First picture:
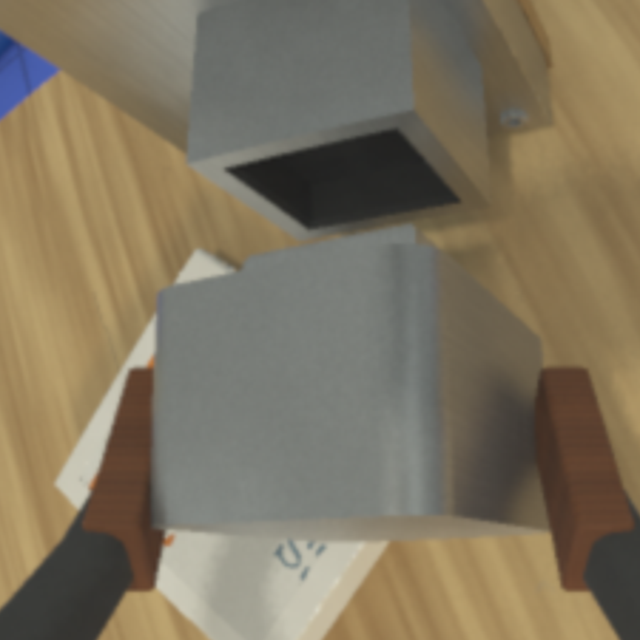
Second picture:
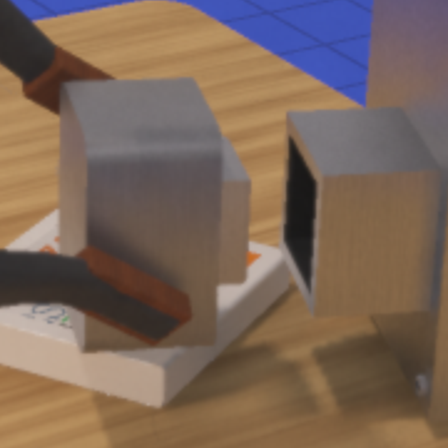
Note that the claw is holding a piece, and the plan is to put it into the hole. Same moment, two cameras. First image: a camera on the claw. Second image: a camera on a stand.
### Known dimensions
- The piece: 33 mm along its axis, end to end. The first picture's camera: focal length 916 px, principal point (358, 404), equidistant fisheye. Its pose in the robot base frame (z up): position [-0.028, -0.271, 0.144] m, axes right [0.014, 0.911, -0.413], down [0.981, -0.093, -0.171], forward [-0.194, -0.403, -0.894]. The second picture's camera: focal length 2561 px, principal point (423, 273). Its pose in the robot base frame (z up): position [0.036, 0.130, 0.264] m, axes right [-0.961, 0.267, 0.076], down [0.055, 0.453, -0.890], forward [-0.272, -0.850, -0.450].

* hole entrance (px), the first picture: (347, 184)
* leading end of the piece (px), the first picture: (366, 267)
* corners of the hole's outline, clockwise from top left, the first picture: (232, 169), (393, 132), (454, 201), (311, 227)
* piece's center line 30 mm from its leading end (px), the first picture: (370, 509)
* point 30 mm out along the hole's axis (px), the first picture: (350, 403)
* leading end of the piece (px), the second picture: (237, 209)
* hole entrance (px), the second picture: (300, 213)
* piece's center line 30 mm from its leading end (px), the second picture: (85, 216)
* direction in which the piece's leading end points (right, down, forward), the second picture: [0.96, -0.06, 0.27]
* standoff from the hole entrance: 13.7 mm
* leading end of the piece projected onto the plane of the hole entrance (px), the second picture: (305, 205)
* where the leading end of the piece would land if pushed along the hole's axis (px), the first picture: (364, 168)
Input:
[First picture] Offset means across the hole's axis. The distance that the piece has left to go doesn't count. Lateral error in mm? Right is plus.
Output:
2.2 mm
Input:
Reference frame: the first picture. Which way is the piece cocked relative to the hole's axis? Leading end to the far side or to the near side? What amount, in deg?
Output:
0 deg
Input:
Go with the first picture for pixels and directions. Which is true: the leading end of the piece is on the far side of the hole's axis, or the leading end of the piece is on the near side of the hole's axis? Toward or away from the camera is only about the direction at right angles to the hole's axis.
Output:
near side
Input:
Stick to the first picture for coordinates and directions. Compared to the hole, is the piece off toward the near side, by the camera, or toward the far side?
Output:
Toward the near side, 5.0 mm.
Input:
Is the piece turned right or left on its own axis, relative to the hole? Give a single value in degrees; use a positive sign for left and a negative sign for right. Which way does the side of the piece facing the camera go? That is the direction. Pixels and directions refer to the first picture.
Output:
+2
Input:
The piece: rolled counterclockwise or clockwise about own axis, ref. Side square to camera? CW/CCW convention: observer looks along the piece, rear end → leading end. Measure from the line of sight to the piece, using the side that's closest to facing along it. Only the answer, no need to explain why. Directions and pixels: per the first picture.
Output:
counterclockwise
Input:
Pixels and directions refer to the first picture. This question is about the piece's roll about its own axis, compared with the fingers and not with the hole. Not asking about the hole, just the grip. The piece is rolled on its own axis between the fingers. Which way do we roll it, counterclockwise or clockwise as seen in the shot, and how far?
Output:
Clockwise, 26°
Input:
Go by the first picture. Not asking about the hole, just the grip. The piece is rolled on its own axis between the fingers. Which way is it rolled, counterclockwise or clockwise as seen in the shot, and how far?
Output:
Counterclockwise, 26°
